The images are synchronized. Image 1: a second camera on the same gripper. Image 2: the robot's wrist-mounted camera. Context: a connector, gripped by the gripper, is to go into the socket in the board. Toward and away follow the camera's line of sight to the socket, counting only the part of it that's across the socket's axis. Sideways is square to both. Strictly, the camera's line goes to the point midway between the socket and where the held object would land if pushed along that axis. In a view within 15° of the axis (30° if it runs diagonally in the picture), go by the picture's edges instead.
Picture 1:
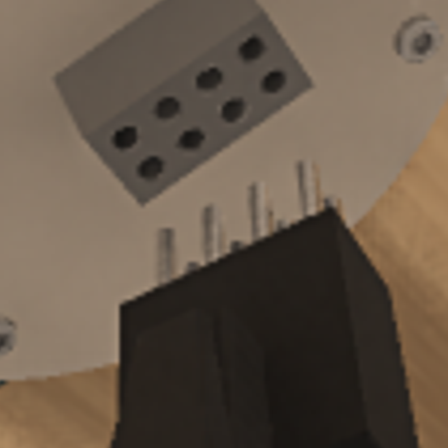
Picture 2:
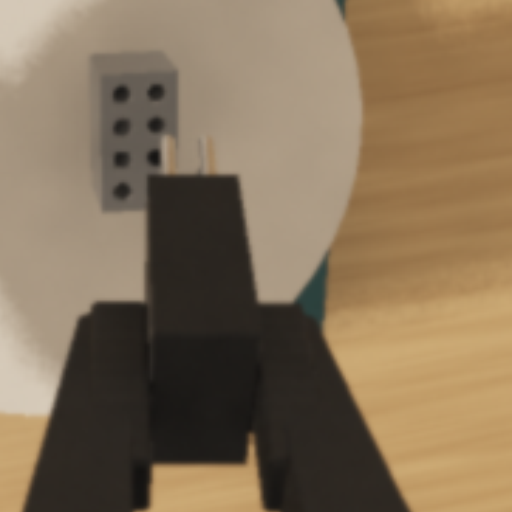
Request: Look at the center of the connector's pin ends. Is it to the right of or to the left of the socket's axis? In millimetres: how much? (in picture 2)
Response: 3 mm right
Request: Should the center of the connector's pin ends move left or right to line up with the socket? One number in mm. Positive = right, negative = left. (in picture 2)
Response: -3
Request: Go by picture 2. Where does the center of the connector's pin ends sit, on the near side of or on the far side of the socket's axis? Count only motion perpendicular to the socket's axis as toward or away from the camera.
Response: Far side
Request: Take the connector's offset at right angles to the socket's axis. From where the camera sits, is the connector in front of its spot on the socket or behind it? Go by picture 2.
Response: behind
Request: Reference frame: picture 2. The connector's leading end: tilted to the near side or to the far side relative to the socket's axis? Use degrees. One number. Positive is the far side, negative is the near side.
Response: -10
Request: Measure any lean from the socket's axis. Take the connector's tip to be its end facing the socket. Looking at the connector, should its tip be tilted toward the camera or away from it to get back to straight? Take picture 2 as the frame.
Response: away
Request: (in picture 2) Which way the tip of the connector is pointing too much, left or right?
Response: It points too much to the right.
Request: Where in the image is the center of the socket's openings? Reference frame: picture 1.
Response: [201, 111]
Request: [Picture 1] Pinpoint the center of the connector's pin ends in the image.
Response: [248, 220]
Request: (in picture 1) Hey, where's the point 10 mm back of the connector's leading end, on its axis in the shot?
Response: [254, 288]
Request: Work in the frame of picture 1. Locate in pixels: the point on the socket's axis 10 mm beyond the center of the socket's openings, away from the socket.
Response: [237, 166]
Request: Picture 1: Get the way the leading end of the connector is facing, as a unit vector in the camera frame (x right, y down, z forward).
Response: [0.01, -0.58, 0.82]
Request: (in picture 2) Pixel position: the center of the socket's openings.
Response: [139, 143]
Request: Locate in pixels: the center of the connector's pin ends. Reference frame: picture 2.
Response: [184, 186]
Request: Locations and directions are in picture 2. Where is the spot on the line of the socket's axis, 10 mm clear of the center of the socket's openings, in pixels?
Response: [152, 167]
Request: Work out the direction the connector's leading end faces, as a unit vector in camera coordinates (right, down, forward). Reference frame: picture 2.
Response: [0.01, -0.58, 0.82]
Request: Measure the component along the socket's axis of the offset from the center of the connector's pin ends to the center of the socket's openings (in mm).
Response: 13
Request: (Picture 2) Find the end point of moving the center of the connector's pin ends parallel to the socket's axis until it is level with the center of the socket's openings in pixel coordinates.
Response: [165, 154]
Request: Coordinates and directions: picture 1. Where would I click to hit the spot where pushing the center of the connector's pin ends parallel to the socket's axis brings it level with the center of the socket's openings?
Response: [202, 147]
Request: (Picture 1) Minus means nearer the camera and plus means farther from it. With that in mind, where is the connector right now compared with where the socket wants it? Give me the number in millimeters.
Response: +4 mm
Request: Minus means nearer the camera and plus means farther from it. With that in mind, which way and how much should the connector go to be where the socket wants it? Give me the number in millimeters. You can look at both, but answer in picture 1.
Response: -4 mm
